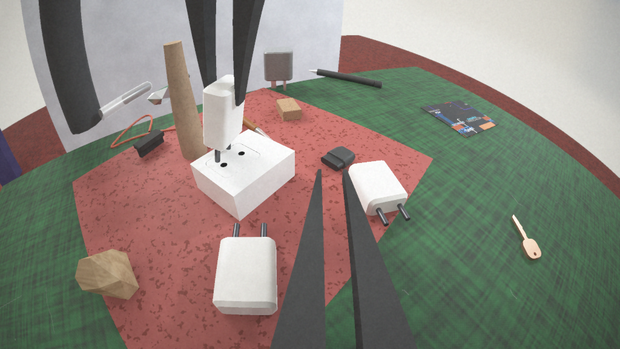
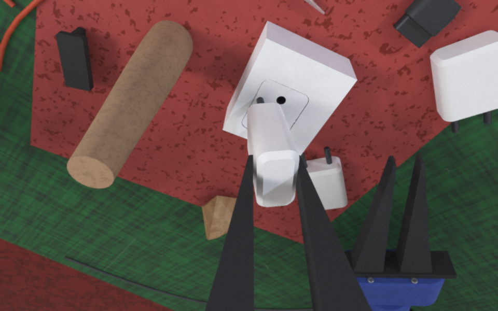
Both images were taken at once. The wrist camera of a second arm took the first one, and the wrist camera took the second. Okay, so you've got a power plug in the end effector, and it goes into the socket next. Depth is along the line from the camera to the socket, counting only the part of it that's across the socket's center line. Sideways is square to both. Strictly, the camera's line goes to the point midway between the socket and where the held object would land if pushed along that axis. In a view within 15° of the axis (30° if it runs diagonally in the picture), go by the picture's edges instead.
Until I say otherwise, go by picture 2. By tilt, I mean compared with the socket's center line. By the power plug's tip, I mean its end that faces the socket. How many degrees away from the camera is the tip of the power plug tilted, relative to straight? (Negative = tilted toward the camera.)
3°
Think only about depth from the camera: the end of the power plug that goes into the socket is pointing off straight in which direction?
Away from the camera
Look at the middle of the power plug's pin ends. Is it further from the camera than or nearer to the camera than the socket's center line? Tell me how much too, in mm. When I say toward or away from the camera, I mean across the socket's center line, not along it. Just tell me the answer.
0.3 mm nearer
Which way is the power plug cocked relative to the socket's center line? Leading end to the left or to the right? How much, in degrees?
10 degrees left
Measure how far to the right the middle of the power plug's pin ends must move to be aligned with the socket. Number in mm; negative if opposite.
8.8
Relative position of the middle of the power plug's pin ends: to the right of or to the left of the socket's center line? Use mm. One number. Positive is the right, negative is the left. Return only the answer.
-8.8
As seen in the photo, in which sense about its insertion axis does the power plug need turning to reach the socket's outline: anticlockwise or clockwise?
clockwise
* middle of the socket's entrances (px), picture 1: (232, 159)
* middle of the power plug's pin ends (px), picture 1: (223, 154)
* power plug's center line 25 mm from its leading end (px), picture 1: (223, 128)
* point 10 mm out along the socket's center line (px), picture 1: (230, 148)
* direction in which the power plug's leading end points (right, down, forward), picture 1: [-0.22, 0.76, 0.61]
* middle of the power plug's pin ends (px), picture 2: (259, 113)
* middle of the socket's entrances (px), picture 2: (274, 112)
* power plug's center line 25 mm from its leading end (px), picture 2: (265, 137)
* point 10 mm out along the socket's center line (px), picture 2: (274, 121)
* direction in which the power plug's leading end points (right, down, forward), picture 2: [-0.11, -0.62, 0.77]
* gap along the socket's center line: 2.3 mm
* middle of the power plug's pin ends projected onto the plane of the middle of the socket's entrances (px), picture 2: (259, 111)
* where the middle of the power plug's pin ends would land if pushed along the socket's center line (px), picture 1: (223, 157)
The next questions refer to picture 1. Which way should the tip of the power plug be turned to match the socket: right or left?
Right
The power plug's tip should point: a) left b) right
b
